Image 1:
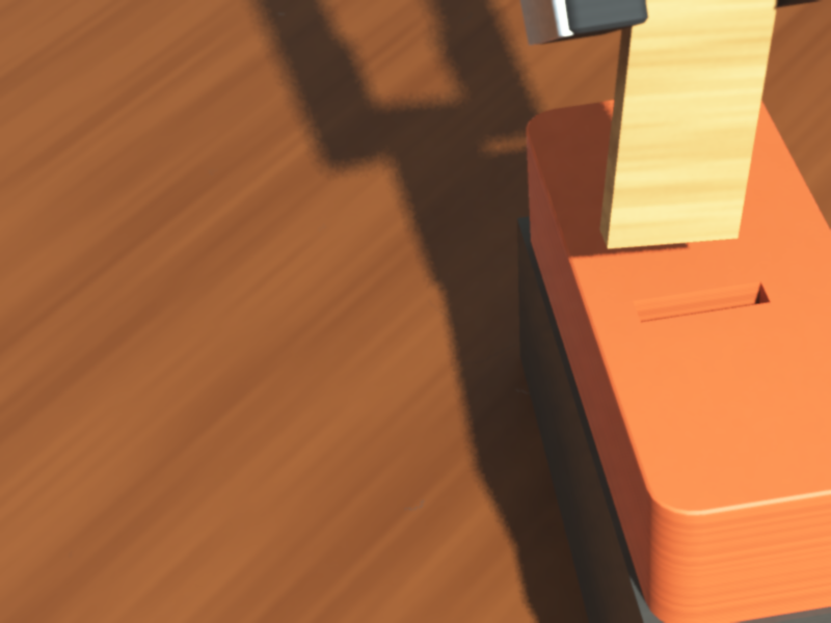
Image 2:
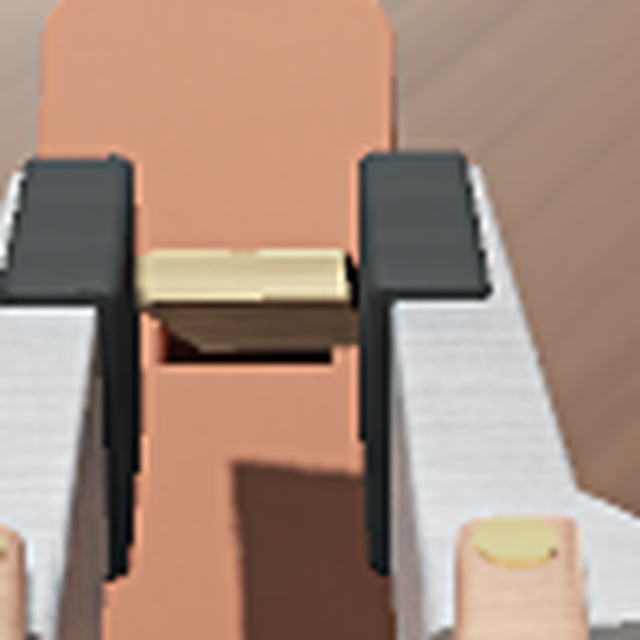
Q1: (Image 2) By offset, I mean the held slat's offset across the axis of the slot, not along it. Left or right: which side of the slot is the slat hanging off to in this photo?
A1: right

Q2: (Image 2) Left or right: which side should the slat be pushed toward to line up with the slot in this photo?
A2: left

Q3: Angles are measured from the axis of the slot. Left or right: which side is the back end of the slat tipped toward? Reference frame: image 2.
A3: Left

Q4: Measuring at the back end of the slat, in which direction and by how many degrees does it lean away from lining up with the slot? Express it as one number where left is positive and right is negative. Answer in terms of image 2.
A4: +6°

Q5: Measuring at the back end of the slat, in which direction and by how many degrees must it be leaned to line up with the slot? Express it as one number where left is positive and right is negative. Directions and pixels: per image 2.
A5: -6°
